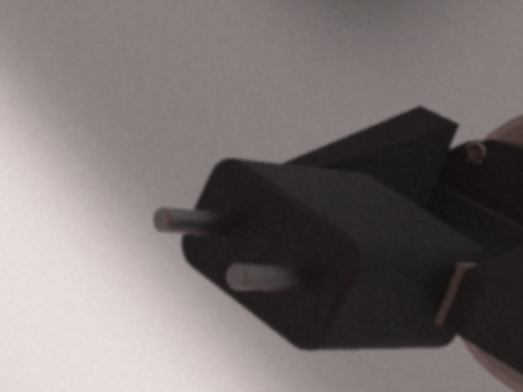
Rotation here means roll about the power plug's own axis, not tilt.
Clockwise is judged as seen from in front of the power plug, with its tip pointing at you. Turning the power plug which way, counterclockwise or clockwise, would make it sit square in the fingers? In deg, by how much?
4° counterclockwise
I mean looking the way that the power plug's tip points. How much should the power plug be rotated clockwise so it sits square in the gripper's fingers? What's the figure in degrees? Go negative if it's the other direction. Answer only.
4
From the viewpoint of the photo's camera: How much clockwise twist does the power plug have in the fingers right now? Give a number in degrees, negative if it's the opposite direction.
4
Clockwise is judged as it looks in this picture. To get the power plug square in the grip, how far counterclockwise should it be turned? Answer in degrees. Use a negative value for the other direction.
4
